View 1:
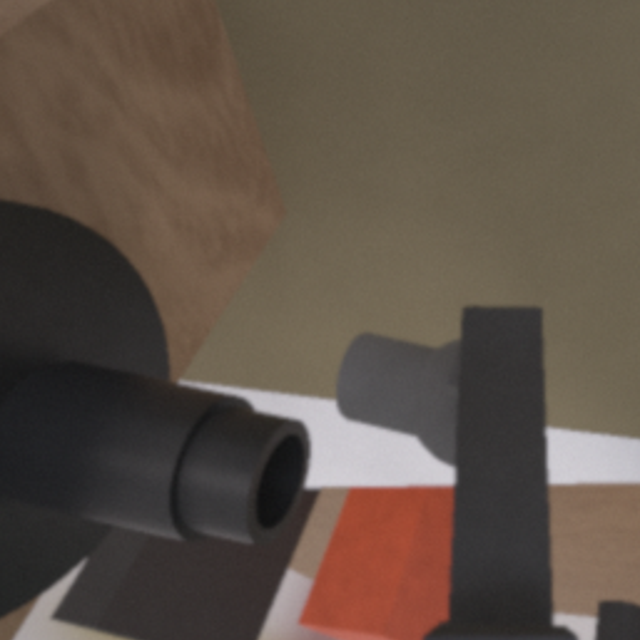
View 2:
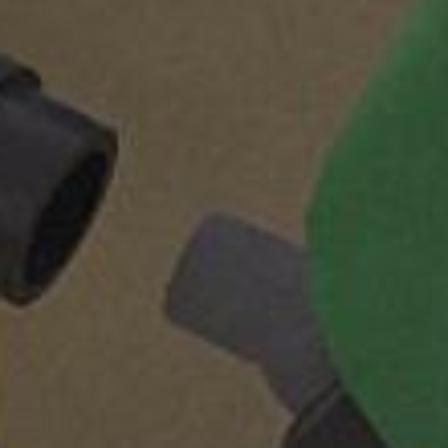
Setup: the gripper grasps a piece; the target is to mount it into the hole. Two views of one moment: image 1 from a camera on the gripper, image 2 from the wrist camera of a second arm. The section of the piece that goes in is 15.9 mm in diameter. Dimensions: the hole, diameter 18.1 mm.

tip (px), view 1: (355, 375)
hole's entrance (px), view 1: (282, 481)
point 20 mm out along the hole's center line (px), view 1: (386, 504)
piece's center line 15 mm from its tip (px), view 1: (437, 394)
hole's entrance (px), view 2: (65, 218)
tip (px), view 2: (191, 263)
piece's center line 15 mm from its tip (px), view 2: (301, 317)
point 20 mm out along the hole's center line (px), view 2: (219, 302)
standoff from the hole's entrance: 11 mm
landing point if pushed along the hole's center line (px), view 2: (116, 223)
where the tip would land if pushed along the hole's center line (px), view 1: (295, 363)

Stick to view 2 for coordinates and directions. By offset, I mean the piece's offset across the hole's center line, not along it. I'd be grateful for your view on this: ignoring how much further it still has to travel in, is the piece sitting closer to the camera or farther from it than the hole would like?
farther

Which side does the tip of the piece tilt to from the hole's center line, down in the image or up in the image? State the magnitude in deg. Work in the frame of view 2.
down, 2°

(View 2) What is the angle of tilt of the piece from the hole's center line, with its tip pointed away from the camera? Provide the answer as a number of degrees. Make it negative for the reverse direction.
+1

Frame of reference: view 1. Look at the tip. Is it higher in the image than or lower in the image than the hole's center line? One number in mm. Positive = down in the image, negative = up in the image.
-21

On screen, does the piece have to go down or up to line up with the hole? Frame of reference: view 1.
Down
